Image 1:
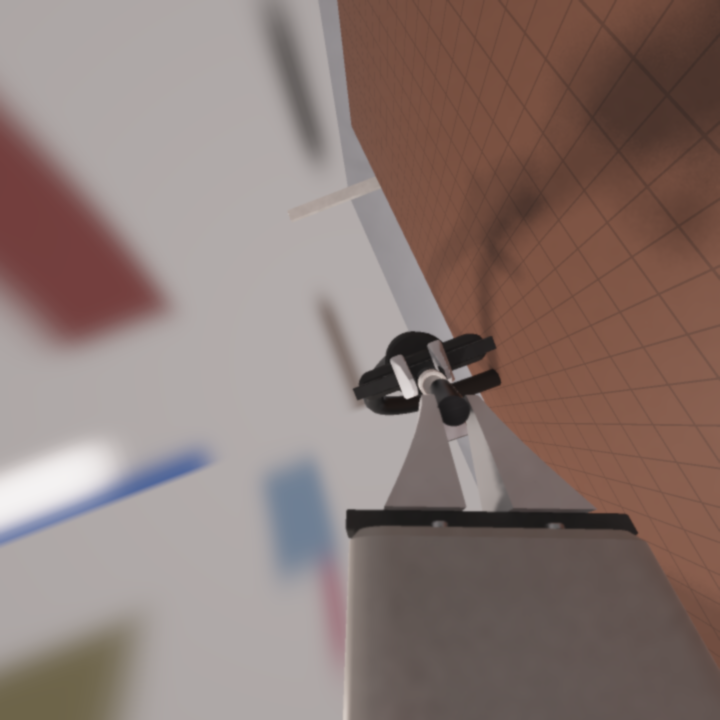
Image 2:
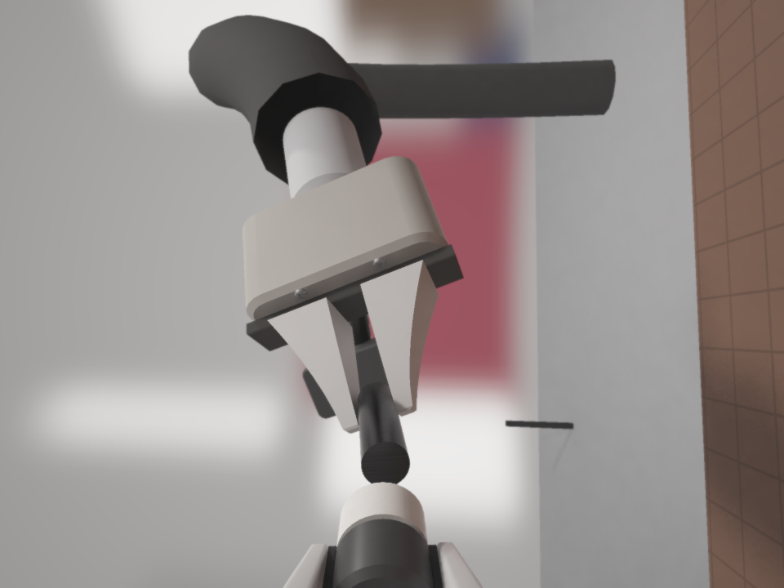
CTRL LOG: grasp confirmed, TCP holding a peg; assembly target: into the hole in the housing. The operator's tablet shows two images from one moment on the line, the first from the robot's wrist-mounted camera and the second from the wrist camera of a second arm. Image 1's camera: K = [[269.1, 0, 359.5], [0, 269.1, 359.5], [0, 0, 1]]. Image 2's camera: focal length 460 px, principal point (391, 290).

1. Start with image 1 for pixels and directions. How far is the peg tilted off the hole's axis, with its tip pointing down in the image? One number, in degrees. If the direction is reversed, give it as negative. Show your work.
Tip at (441, 389)
30 mm back along its center line: (448, 402)
If it were straight, that would be at (453, 403)
The difference has a component of 1.2 px up in the image
At about 2.0 px/mm, that's 1.2 / 2.0 = 0.6 mm
Its tail end leans asin(0.6 / 30) = 1° that way, so its tip points down in the image
So: +1
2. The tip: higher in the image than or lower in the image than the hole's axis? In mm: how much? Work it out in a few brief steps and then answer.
Tip at (441, 389), hole at (434, 385)
Gap along the axis ≈ 24.2 mm
Pushed straight in, it lands at (434, 382)
Its miss has a component of 3.3 px up in the image
Scale that way ≈ 1.43 px/mm
Offset = 3.3 / 1.43 = 2.3 mm
So: 2.3 mm higher
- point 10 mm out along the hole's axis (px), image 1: (436, 388)
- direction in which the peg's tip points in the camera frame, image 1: [0.18, -0.10, 0.98]
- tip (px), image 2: (385, 464)
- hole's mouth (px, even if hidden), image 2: (382, 519)
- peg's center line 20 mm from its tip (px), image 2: (380, 430)
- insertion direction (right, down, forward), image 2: [0.02, 0.22, -0.98]
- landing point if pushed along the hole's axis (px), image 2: (386, 527)
